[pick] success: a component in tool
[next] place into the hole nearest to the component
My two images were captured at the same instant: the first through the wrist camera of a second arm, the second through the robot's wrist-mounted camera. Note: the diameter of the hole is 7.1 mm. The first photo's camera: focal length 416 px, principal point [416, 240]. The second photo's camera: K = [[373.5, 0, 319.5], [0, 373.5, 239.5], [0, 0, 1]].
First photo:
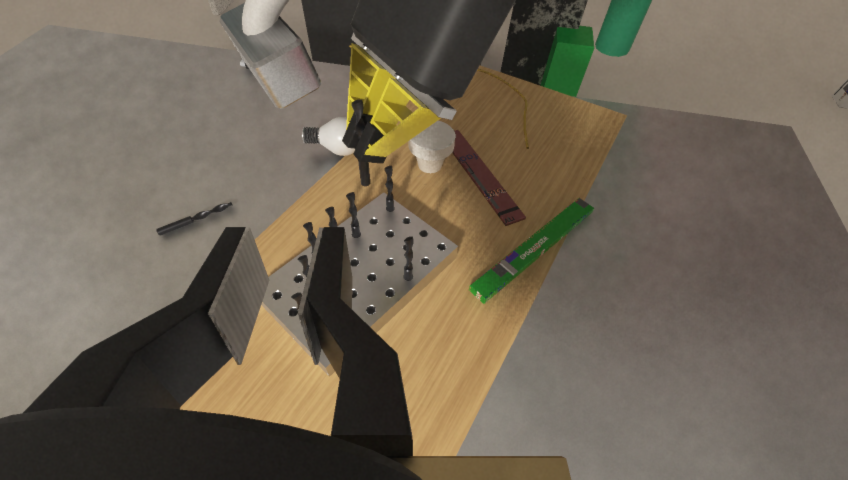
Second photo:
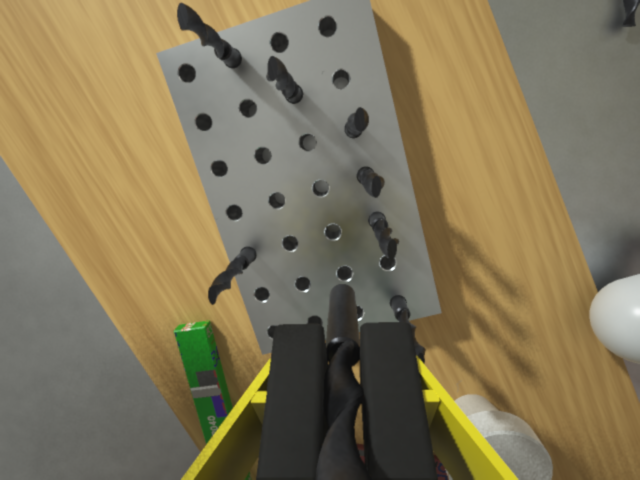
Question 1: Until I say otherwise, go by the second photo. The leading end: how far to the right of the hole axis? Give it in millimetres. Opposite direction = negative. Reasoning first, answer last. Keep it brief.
Leading end at [342, 294], hole at [332, 232]
Gap along the axis ≈ 69.9 mm
Pushed straight in, it lands at [341, 235]
Its miss has a component of 8.8 px to the right
Scale that way ≈ 2.27 px/mm
Offset = 8.8 / 2.27 = 3.9 mm
Answer: 3.9
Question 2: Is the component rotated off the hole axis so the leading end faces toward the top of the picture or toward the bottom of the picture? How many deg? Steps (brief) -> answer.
Leading end at [342, 294]
50 mm back along its center line: [344, 439]
If it were straight, that would be at [344, 439]
The difference has a component of 0.0 px toward the top of the picture
At about 6.5 px/mm, that's 0.0 / 6.5 = 0.0 mm
Its rear end leans asin(0.0 / 50) = 0° that way
Answer: 0°
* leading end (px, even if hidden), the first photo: [365, 183]
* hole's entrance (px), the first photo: [372, 247]
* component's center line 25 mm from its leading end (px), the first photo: [362, 155]
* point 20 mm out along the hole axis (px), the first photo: [371, 232]
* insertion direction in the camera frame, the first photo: [-0.02, 0.60, 0.80]
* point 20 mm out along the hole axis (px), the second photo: [331, 243]
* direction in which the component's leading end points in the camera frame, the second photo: [0.05, -0.23, 0.97]
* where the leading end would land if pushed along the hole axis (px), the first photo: [372, 243]
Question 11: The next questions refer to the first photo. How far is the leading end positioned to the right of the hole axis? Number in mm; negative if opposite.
-0.2
